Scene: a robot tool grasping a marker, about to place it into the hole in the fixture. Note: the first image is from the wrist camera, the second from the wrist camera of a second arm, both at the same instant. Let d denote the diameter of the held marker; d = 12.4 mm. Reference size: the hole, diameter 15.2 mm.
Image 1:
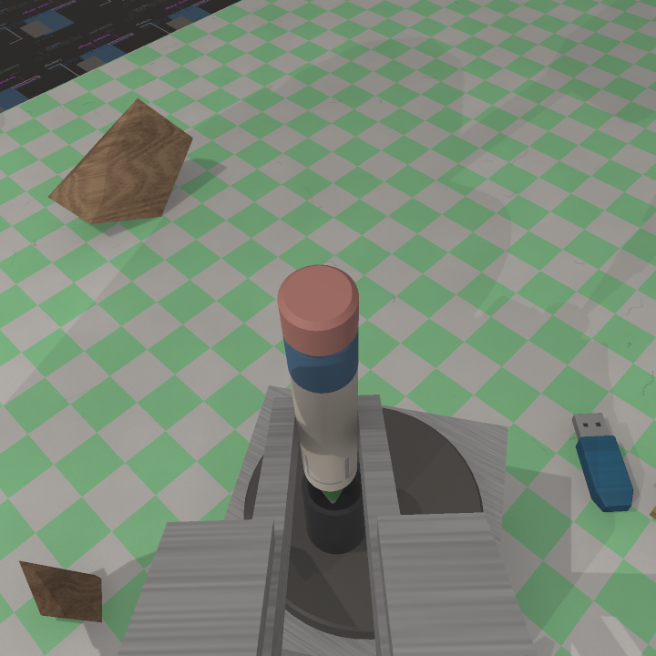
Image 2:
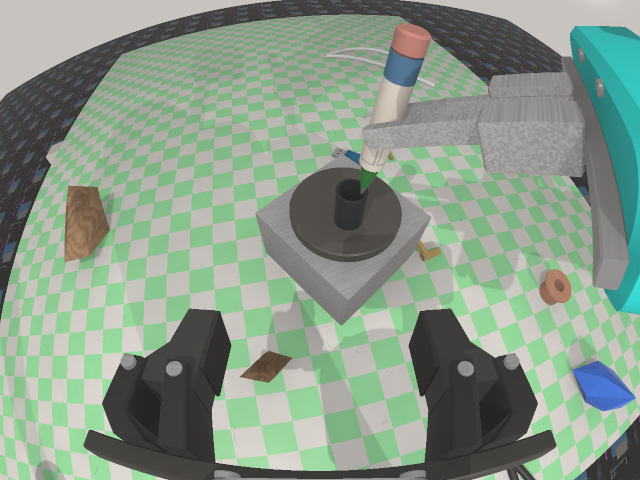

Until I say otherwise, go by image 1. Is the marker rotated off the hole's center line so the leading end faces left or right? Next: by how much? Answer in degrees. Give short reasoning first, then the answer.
Leading end at (333, 501)
50 mm back along its center line: (326, 417)
If it were straight, that would be at (328, 393)
The difference has a component of 2.5 px left
At about 4.9 px/mm, that's 2.5 / 4.9 = 0.5 mm
Its tail end leans asin(0.5 / 50) = 1° that way, so its leading end points right
=> right, 1°
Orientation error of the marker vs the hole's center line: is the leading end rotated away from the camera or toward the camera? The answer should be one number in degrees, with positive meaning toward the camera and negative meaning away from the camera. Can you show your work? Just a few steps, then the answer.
Leading end at (333, 501)
50 mm back along its center line: (326, 417)
If it were straight, that would be at (328, 393)
The difference has a component of 22.7 px toward the camera
At about 4.13 px/mm, that's 22.7 / 4.13 = 5.5 mm
Its tail end leans asin(5.5 / 50) = 6° that way, so its leading end points away from the camera
=> -6
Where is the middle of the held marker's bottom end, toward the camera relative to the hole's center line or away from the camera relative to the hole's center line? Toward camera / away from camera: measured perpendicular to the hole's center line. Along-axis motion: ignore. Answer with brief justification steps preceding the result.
Image 1: leading end at (333, 501), hole at (335, 484)
Image 2: leading end at (361, 193), hole at (352, 190)
Let g be the gap along the axis, d the offset away from image 1's camera, and s the offset to the right in image 1
s ≈ -0.7 mm
In image 1 it looks -4.3 mm out along the axis: 0.45 g + 0.89 d = -4.3
In image 2 it looks -0.7 mm out along the axis: 0.67 g + 0.28 d + 0.68 s = -0.7
Solving: g = 2.1 mm, d = -5.9 mm
=> toward
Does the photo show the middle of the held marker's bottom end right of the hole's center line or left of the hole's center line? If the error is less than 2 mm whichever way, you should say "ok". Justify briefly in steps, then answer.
Leading end at (333, 501), hole at (335, 484)
Gap along the axis ≈ 2.1 mm
Pushed straight in, it lands at (333, 504)
Its miss has a component of 2.7 px left
Scale that way ≈ 3.75 px/mm
Offset = 2.7 / 3.75 = 0.7 mm
=> ok
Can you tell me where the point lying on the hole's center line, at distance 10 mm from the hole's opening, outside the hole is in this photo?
(334, 466)
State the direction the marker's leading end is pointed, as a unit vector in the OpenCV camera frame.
[0.03, 0.55, 0.83]
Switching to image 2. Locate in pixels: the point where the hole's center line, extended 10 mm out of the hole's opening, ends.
(353, 177)
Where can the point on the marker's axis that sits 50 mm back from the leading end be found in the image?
(385, 121)
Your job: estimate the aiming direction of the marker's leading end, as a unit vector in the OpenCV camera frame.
[-0.10, 0.48, 0.87]
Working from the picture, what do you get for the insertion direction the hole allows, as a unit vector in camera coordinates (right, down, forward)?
[-0.01, 0.54, 0.84]
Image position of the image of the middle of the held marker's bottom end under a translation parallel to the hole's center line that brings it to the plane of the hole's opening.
(361, 195)
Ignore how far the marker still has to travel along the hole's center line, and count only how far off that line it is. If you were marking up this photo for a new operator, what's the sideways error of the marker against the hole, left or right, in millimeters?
Right, 5.3 mm
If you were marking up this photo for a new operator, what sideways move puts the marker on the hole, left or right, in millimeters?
Left, 5.3 mm
